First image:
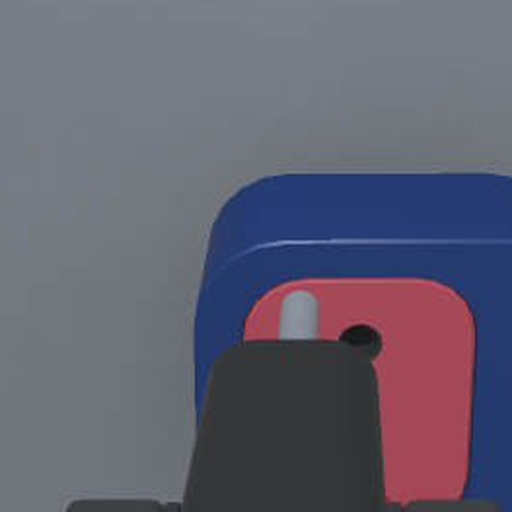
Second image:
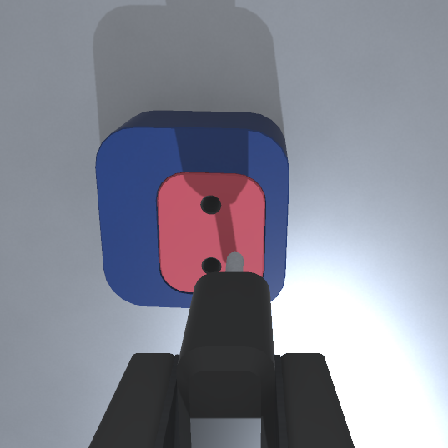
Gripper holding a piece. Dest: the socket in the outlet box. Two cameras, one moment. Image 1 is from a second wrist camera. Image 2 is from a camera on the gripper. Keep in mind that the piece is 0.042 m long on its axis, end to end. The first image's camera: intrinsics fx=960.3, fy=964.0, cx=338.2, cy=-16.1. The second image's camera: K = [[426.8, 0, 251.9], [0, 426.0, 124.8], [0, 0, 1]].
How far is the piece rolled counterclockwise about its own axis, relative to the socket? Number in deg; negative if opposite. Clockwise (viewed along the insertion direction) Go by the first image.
1
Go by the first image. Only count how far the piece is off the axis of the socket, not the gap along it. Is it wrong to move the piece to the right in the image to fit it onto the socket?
No
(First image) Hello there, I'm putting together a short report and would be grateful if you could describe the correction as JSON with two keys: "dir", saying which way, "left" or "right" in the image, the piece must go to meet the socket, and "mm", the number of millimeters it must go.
{"dir": "right", "mm": 7}
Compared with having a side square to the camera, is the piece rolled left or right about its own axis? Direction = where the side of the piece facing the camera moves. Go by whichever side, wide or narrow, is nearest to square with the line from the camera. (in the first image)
left
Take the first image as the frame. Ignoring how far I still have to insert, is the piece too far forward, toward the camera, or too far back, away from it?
It's too far forward.
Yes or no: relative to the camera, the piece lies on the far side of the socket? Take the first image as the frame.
No
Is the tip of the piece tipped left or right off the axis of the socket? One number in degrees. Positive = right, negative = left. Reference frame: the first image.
2
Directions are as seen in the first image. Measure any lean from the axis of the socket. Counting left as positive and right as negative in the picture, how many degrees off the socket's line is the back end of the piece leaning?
2°
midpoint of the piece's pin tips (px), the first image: [301, 376]
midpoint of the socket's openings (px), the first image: [358, 409]
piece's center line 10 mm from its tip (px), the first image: [297, 435]
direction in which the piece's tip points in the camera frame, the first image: [0.00, -0.24, 0.97]
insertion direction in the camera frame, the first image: [-0.04, -0.22, 0.97]
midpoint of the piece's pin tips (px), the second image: [235, 290]
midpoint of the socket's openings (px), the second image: [211, 236]
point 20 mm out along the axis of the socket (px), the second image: [200, 278]
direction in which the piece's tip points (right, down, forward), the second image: [0.00, -0.24, 0.97]
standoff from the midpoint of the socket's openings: 9 mm
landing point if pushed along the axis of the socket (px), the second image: [237, 271]
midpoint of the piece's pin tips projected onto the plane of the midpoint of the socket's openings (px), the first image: [301, 334]
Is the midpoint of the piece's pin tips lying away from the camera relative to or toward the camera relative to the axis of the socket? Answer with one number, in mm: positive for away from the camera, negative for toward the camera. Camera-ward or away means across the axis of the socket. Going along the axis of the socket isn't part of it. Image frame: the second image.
10
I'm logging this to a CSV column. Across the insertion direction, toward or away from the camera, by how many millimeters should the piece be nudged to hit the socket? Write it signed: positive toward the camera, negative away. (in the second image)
10
